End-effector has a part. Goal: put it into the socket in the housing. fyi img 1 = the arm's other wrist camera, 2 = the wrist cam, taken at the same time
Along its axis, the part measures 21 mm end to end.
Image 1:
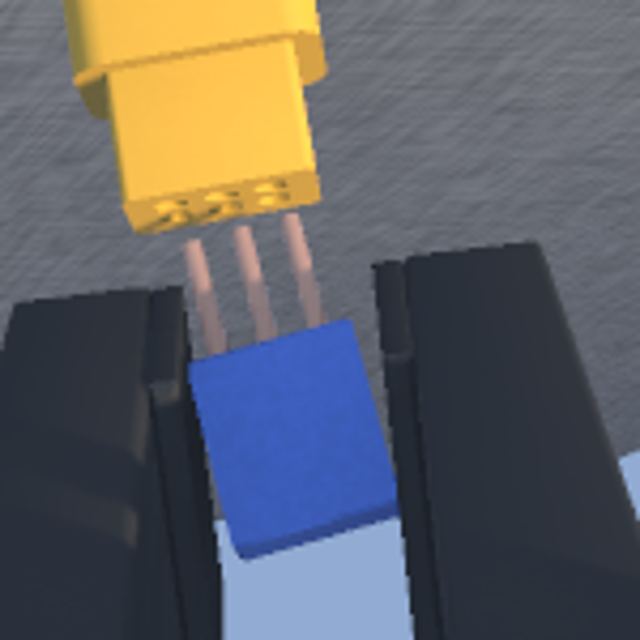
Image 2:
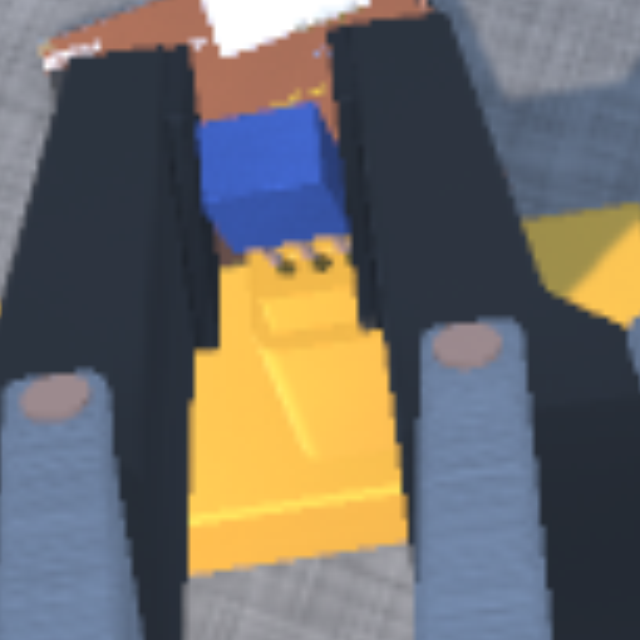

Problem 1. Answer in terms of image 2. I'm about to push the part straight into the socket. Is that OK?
No. Tilt the part's back end 5° right, pivoting on its tip. Move the part 0.09 cm right. Then push it straight in.
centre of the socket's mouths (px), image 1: (223, 202)
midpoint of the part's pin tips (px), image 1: (241, 235)
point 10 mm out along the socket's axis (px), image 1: (246, 341)
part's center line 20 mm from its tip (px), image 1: (315, 514)
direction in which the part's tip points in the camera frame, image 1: [-0.28, -0.91, 0.32]
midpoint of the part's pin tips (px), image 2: (308, 237)
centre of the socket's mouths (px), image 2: (320, 243)
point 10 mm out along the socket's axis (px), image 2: (307, 204)
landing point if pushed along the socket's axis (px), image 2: (312, 248)
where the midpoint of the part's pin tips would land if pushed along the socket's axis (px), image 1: (235, 199)
